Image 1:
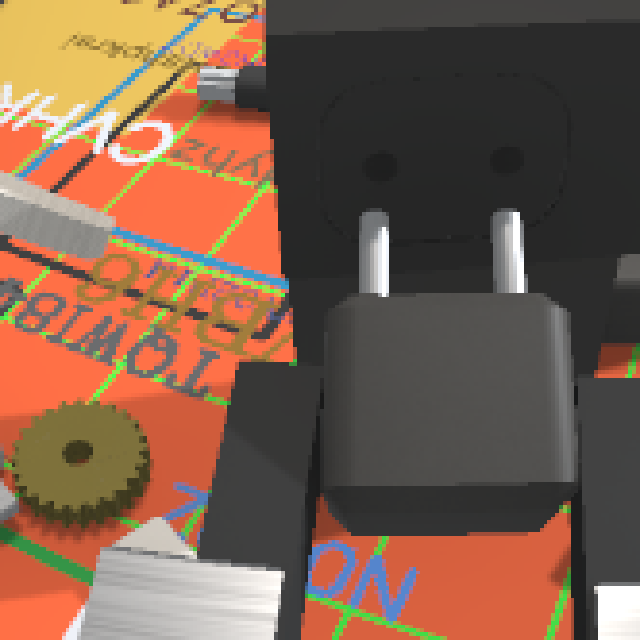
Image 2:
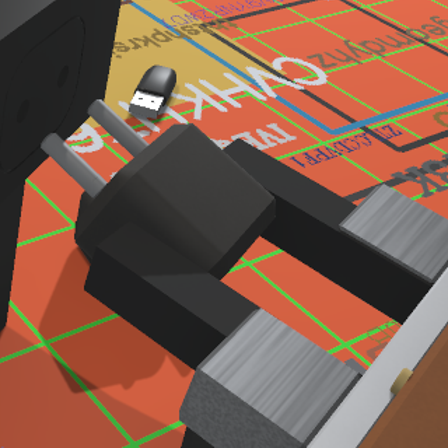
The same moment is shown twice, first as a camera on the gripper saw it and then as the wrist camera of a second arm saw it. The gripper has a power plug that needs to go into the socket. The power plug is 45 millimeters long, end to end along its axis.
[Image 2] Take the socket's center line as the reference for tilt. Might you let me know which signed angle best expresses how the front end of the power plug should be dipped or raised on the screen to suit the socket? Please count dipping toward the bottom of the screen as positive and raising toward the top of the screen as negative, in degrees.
+23°
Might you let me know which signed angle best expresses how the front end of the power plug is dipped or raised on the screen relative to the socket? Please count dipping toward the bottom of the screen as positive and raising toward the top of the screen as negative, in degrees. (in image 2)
-23°
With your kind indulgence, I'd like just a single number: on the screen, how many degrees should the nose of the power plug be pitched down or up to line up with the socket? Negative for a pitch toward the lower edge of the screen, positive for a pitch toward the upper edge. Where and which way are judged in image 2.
-23°
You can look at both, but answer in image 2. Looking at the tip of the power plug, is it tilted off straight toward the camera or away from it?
Toward
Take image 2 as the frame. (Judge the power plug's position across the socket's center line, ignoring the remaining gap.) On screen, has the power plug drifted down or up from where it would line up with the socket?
Down
